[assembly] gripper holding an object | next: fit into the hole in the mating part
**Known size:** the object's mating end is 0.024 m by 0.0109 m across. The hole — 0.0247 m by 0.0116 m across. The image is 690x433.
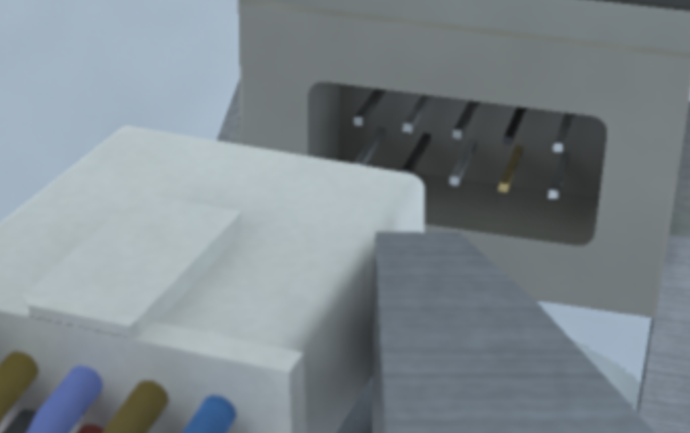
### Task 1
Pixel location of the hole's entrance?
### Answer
(452, 164)
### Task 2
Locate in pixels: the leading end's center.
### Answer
(271, 214)
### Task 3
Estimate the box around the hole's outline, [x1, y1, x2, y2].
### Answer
[306, 79, 609, 248]
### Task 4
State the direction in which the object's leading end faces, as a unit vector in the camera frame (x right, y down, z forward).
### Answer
[0.30, -0.50, 0.81]
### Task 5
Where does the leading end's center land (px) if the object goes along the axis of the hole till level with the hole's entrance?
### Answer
(323, 144)
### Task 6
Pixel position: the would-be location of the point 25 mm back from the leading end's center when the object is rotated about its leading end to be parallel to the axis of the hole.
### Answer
(136, 393)
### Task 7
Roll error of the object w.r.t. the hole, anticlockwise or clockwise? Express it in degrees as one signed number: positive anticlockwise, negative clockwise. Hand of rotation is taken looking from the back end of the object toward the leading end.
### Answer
1
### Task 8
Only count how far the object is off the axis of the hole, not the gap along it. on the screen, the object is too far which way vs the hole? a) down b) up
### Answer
b
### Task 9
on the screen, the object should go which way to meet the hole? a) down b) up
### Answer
a
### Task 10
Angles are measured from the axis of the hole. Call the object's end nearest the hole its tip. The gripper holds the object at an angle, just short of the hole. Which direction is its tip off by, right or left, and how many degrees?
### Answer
Right, 6 degrees
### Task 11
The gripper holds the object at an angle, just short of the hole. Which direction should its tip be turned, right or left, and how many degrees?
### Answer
Left, 6 degrees
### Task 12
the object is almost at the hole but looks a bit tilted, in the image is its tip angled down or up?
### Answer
its tip is angled up.
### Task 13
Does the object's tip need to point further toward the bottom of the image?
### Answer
Yes
